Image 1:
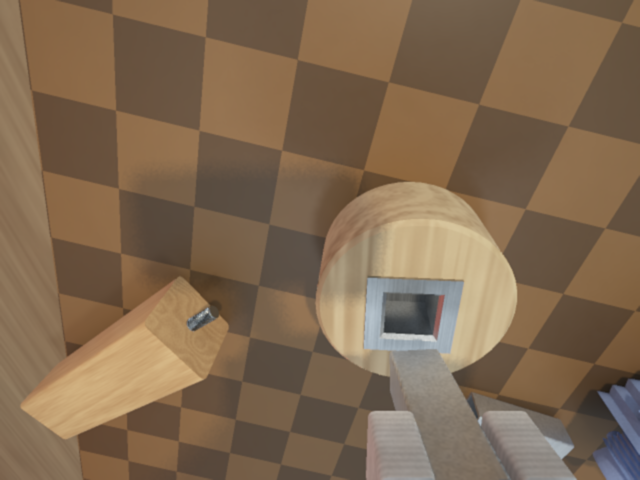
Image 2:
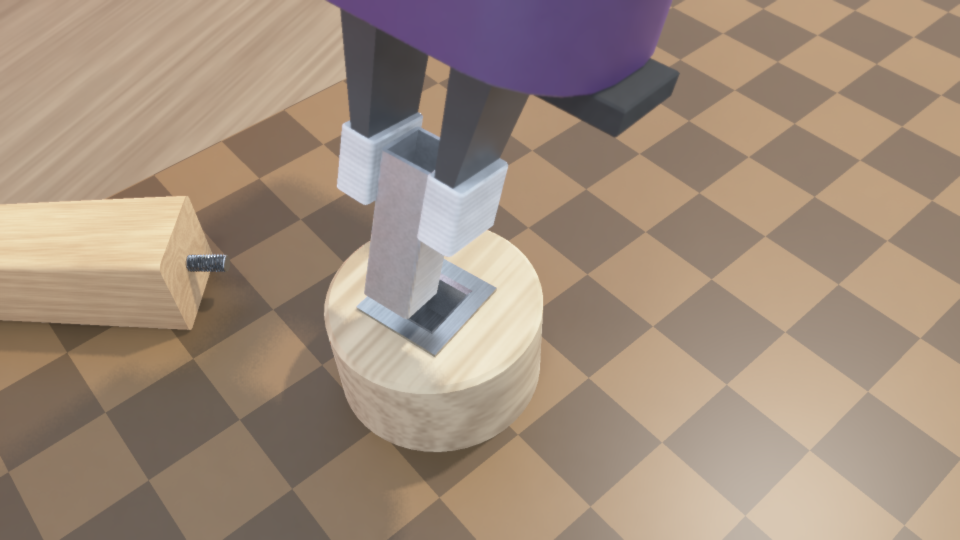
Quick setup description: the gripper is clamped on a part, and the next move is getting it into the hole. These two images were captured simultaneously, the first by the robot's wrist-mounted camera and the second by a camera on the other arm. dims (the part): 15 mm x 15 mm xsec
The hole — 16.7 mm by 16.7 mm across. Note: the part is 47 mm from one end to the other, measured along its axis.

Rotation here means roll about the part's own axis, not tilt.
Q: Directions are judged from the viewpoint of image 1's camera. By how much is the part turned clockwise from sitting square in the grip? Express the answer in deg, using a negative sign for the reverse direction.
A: -3.5
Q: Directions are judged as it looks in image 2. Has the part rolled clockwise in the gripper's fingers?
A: no
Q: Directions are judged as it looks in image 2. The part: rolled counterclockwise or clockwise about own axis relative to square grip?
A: counterclockwise
